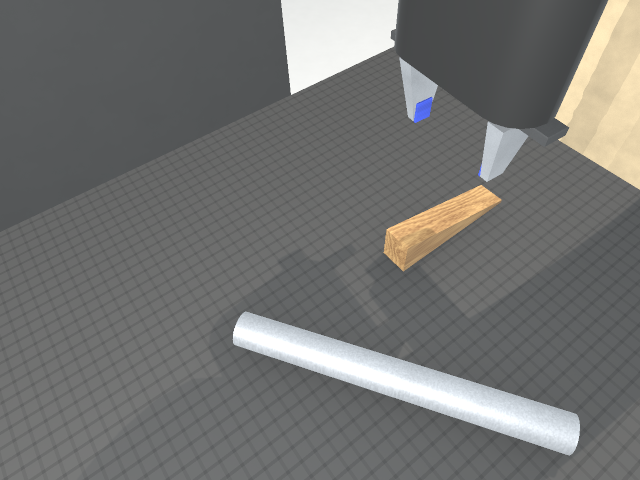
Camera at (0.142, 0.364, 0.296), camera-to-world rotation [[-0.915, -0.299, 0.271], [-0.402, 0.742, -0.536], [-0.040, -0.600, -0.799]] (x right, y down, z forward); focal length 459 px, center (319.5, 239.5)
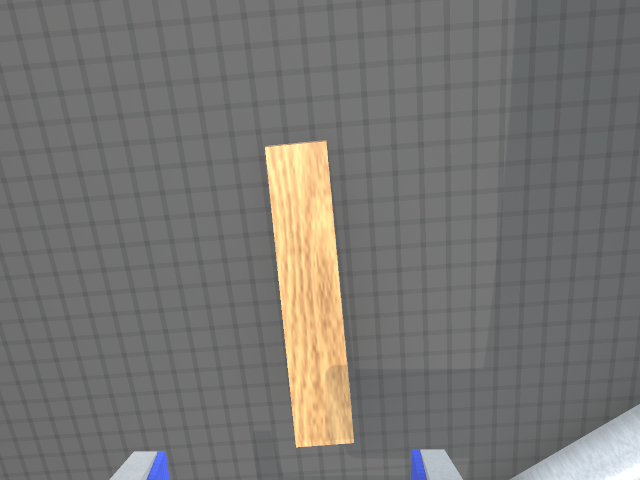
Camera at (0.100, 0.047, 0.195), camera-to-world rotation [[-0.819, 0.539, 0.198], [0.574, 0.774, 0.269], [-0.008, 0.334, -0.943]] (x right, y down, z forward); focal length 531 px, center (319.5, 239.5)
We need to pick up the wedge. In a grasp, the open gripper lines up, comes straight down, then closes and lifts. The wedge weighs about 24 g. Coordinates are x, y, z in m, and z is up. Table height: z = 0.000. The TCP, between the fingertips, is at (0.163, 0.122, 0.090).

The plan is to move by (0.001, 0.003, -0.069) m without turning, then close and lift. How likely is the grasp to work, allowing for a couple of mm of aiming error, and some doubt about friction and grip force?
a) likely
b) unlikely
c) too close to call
c
